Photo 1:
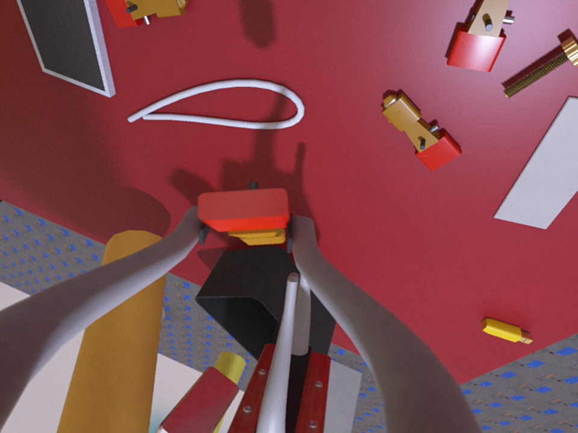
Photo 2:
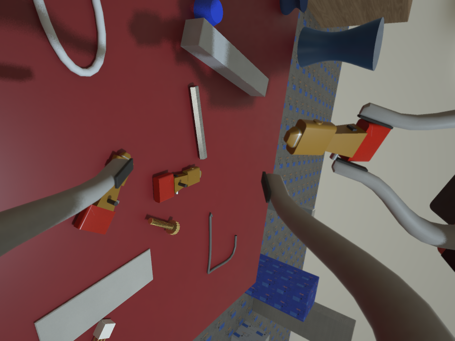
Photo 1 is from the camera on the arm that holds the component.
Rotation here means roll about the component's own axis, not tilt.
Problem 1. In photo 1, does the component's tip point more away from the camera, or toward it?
away
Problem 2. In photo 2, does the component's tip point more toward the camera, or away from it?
toward
